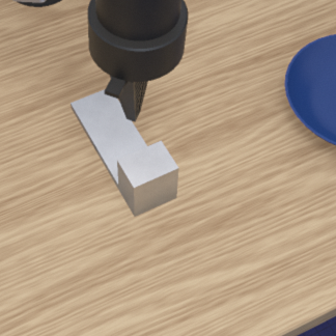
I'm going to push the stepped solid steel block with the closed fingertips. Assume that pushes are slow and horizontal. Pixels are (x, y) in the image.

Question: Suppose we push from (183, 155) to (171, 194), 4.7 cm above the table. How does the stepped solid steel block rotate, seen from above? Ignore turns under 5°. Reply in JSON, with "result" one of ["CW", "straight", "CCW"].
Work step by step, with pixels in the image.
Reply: In the image, it goes mostly down.
The center of mass is at (135, 163). Projected to the push's height, it's at (134, 149).
The push's line passes right of the center of mass.
Pushing down, right of the center of mass, turns it clockwise.
Answer: {"result": "CW"}
